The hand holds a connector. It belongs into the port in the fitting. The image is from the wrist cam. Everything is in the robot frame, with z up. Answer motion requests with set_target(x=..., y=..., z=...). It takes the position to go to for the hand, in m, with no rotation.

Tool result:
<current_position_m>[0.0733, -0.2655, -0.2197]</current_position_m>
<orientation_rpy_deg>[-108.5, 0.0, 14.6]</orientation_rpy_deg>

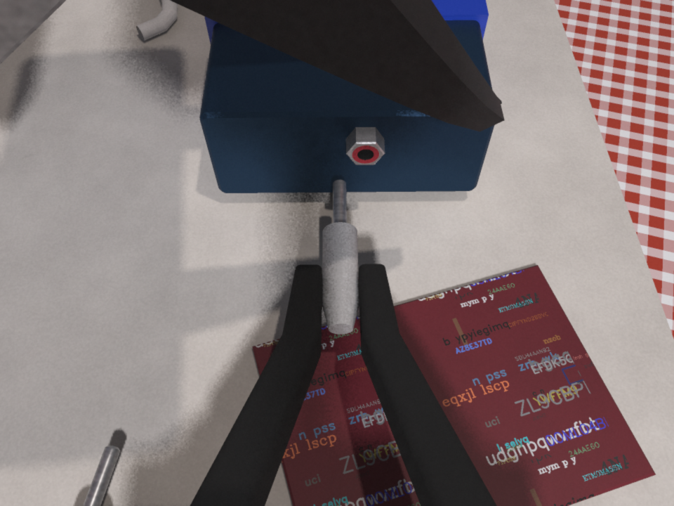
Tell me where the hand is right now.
[0.0733, -0.2655, -0.2197]
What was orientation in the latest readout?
[-108.5, 0.0, 14.6]
